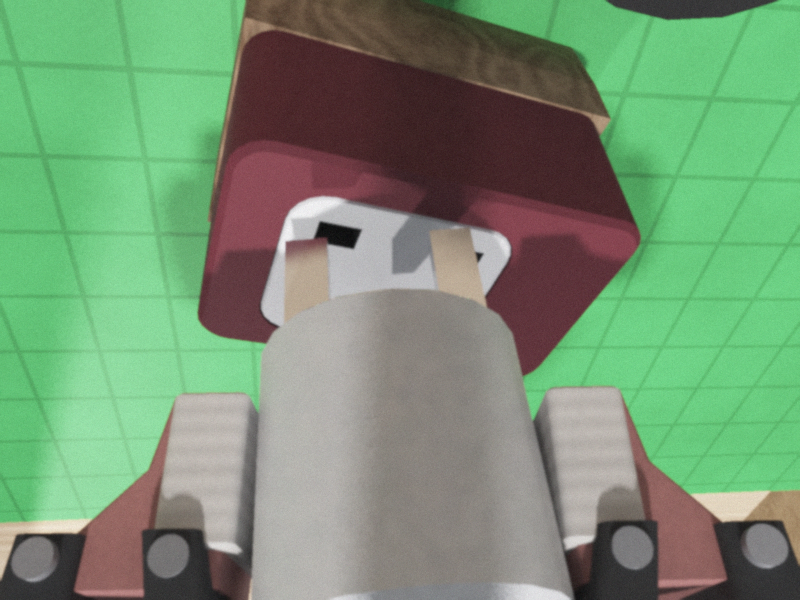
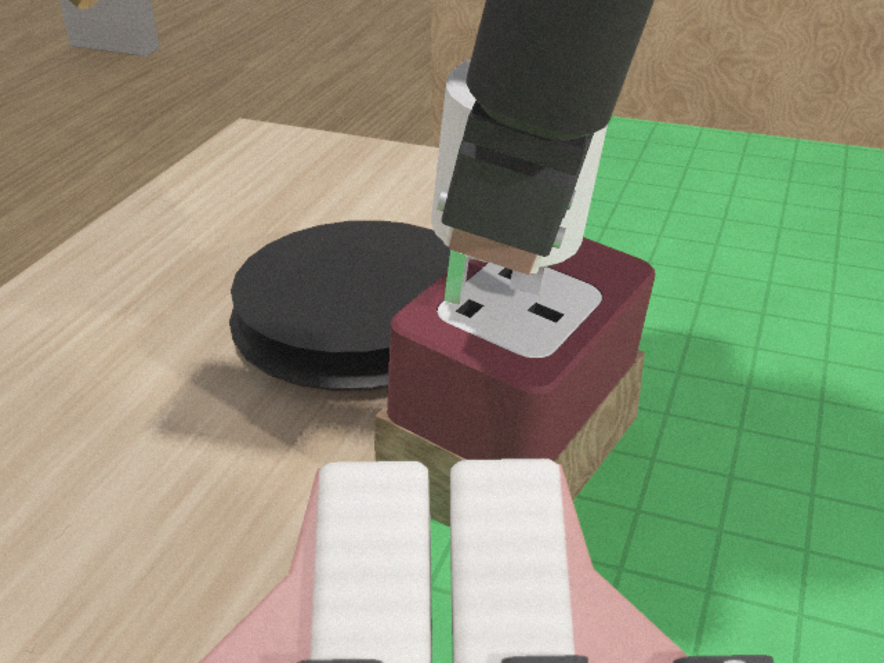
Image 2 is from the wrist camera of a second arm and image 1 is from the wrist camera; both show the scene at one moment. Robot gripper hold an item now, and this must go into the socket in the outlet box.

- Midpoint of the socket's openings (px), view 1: (382, 283)
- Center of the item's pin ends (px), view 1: (380, 279)
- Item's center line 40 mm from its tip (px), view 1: (402, 513)
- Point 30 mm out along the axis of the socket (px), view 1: (394, 432)
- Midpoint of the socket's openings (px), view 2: (521, 302)
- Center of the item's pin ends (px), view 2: (497, 282)
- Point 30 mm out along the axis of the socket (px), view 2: (534, 205)
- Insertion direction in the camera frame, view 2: [-0.06, 0.79, 0.61]
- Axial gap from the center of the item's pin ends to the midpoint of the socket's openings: 5 mm
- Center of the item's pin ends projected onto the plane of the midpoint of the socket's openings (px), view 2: (495, 298)
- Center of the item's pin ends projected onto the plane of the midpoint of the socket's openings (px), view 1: (378, 257)
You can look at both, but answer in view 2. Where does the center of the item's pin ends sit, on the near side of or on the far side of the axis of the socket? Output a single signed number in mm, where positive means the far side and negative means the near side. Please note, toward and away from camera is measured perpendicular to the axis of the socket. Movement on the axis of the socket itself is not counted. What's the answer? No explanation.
0
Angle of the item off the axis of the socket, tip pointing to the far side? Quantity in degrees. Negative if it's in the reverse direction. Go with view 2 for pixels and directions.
-0.7
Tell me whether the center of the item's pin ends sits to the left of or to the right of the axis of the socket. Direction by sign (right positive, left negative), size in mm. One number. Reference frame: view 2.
-7
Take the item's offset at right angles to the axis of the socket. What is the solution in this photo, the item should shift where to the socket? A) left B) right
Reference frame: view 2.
B
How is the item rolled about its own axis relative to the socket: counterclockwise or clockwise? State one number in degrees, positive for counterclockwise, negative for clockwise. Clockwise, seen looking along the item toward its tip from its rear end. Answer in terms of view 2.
+19.8
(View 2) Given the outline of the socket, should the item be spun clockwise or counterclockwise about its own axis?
Clockwise
